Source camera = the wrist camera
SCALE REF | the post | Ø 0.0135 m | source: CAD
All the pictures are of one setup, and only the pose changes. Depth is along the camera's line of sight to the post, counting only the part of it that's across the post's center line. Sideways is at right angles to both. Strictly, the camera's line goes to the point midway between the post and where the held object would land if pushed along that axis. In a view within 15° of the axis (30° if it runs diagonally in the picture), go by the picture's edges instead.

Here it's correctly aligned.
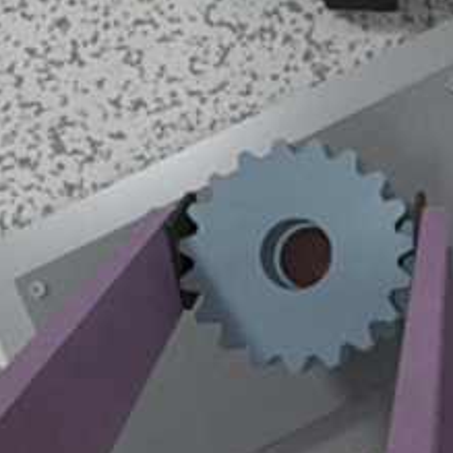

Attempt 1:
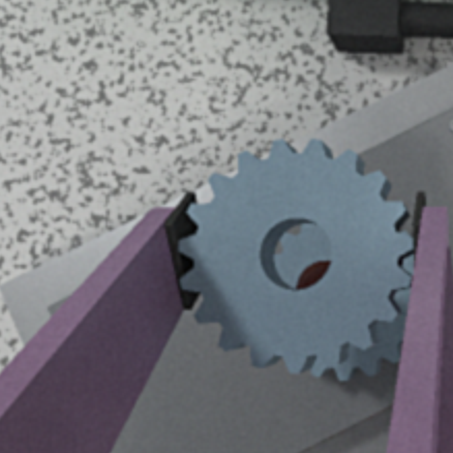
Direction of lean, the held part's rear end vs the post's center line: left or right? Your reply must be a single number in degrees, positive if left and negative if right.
0

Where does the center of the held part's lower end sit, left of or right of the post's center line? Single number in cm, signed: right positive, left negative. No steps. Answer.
0.01

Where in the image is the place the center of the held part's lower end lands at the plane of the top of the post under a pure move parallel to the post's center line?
(324, 262)

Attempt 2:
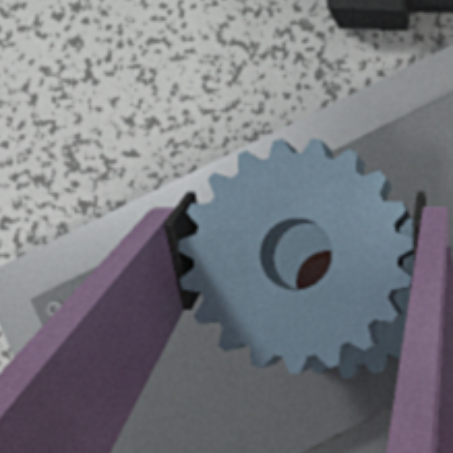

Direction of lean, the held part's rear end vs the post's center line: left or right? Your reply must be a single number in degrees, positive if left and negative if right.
0

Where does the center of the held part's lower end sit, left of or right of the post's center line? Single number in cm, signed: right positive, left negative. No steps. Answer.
-0.30

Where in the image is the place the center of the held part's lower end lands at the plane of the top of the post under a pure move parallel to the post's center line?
(311, 257)

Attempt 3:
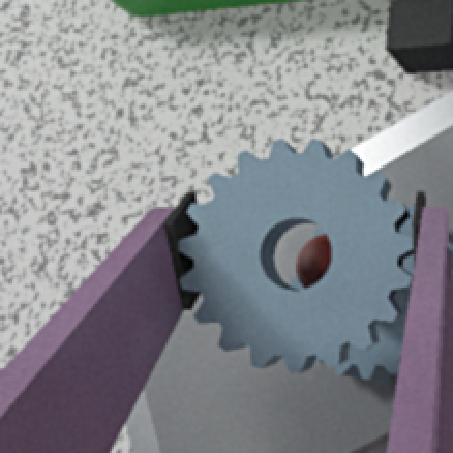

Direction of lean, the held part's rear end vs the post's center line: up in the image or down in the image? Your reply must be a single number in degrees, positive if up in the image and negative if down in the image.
-2

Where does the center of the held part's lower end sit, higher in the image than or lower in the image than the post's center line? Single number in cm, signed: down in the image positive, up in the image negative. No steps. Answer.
0.01

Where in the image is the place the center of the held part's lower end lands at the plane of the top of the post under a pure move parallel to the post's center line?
(326, 265)

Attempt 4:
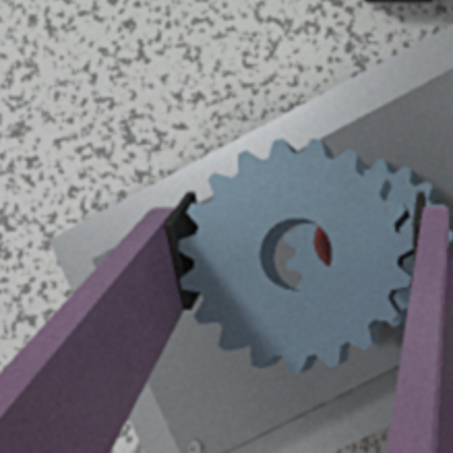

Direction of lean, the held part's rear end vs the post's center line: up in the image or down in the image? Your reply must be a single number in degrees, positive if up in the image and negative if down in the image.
3

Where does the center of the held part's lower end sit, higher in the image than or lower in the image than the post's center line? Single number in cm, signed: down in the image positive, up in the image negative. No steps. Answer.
0.41

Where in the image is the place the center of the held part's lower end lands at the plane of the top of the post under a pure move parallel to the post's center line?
(332, 257)

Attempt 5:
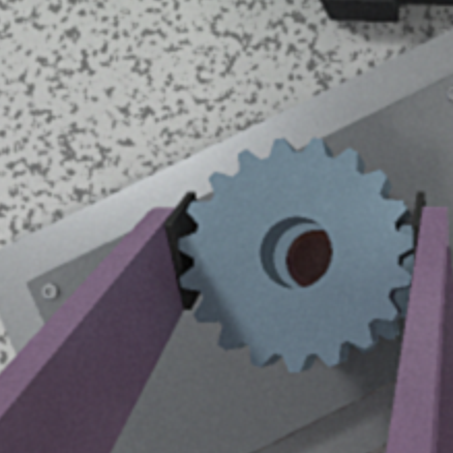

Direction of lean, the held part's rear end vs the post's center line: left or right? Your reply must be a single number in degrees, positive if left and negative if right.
0

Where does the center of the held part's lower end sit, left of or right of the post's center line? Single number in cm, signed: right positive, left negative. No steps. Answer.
0.02

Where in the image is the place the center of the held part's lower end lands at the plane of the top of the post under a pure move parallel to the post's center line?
(315, 258)

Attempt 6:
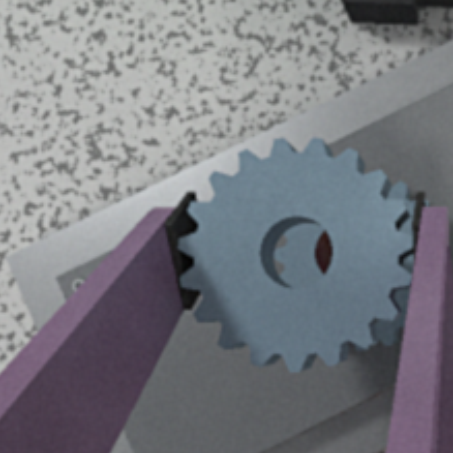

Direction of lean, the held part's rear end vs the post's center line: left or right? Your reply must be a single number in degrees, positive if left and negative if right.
-1

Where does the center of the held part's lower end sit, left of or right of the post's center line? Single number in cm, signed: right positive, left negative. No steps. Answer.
-0.52

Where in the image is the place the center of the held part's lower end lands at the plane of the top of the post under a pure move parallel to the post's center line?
(319, 260)
